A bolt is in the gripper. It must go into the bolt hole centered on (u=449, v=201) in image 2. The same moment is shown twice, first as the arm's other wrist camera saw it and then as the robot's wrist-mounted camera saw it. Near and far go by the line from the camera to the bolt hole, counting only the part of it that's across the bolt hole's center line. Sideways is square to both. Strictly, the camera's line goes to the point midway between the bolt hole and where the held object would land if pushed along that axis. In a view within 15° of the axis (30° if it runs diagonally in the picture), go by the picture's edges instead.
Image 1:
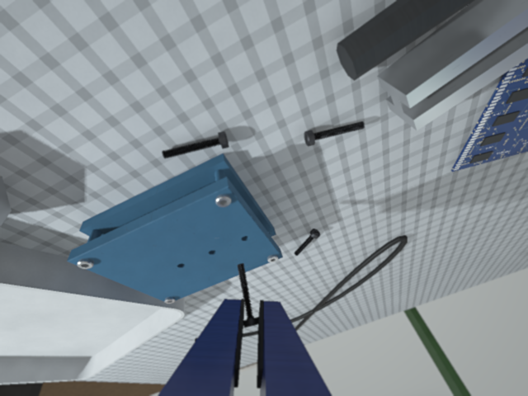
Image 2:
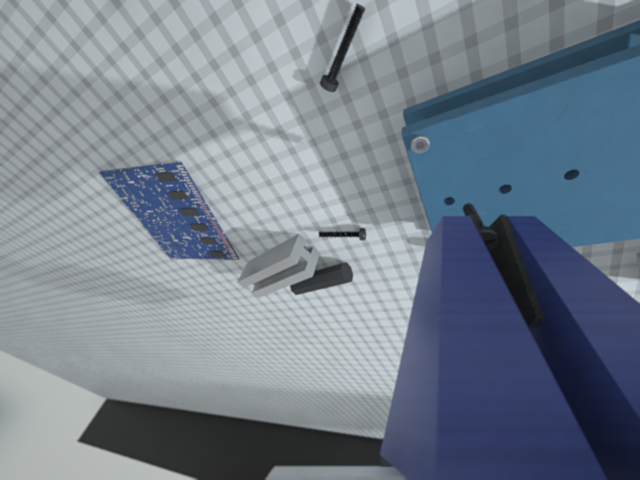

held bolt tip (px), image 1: [240, 264]
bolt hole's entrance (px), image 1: [245, 238]
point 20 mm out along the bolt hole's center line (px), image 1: [251, 272]
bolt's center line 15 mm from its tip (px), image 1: [245, 294]
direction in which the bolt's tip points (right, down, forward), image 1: [-0.22, -0.88, 0.43]
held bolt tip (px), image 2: [468, 207]
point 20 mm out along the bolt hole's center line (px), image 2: [453, 233]
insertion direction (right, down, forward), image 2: [0.23, -0.69, 0.68]
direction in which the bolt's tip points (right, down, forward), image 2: [0.27, -0.44, 0.86]
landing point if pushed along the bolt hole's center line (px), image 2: [464, 190]
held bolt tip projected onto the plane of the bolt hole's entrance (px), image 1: [237, 246]

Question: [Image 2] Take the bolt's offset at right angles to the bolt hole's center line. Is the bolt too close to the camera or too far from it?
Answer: Too close

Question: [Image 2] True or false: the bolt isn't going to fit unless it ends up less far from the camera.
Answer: False

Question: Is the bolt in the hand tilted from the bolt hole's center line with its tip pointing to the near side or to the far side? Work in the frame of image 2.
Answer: far side

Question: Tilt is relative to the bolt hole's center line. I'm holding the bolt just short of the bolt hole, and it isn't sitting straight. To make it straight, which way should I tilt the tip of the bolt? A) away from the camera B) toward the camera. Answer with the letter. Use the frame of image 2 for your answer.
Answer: B

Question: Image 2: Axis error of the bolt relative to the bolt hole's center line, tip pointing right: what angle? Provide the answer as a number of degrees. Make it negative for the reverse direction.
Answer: -5

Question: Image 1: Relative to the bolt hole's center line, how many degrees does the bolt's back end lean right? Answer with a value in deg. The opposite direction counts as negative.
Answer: 1

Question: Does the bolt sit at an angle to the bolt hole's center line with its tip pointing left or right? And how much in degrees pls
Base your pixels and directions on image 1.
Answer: 1° left

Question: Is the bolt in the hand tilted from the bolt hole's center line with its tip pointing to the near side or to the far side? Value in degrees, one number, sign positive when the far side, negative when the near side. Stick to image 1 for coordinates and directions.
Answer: -18

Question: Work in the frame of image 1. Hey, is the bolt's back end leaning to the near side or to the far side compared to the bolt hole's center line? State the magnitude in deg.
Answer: 18° to the far side
